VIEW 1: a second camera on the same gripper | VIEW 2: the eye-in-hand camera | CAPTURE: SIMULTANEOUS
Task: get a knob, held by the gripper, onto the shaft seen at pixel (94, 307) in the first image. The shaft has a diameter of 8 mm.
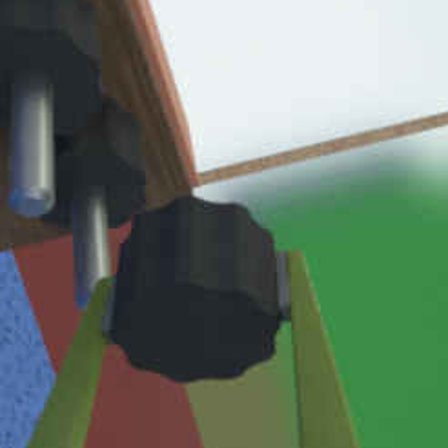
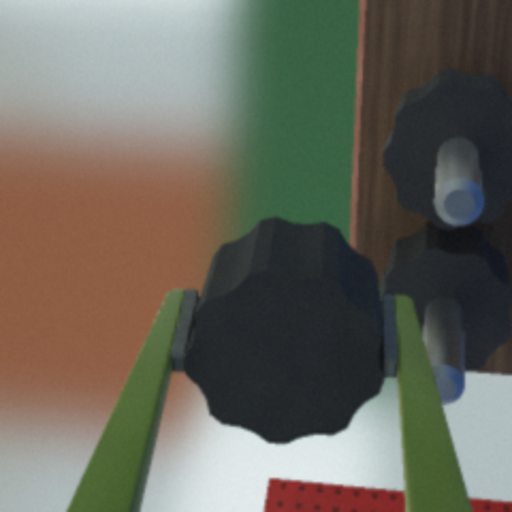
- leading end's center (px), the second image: (292, 298)
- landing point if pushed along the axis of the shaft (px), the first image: (194, 231)
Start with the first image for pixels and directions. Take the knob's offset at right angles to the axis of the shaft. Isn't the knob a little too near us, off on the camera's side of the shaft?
Yes
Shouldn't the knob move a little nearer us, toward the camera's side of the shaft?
No
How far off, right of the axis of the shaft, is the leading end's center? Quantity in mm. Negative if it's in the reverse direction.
+21.9
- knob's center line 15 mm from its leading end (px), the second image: (287, 343)
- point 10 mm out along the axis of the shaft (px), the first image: (96, 346)
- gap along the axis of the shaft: 4.9 mm
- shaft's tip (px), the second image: (459, 204)
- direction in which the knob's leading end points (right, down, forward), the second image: [0.01, -0.46, 0.89]
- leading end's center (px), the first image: (197, 250)
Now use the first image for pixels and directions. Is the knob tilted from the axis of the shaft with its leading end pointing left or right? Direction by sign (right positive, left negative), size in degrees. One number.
+8
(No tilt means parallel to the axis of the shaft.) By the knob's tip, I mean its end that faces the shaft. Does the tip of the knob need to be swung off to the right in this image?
No.
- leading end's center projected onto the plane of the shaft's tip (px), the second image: (297, 287)
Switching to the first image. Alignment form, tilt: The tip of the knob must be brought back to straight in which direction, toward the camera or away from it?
The tip must be brought back 3° toward the camera.
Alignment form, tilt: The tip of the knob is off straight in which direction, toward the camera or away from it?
The tip is off straight by 3° away from the camera.
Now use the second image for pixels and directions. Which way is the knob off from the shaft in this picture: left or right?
left
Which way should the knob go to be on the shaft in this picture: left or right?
right
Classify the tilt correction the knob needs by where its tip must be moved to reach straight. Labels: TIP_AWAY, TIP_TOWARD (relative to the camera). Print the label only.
TIP_AWAY
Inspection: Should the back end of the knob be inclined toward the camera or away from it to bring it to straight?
The back end should be inclined 3° toward the camera.
